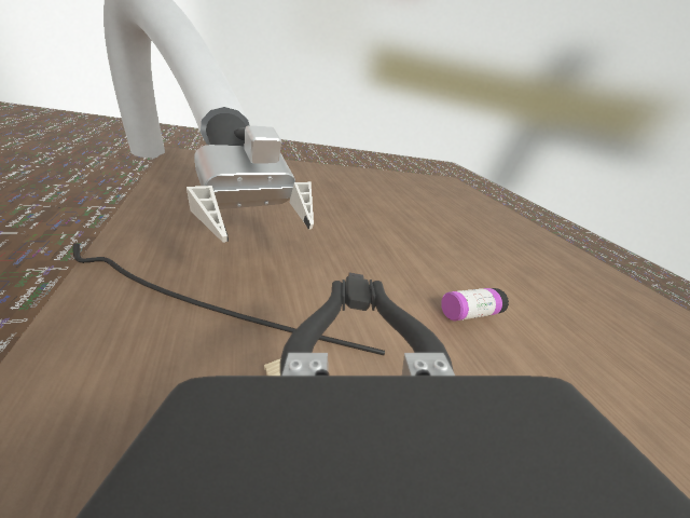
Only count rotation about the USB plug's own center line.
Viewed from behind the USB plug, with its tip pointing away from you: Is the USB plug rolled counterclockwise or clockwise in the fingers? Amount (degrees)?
Clockwise, 11.4 degrees
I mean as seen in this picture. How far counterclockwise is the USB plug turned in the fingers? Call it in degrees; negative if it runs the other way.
-11.4
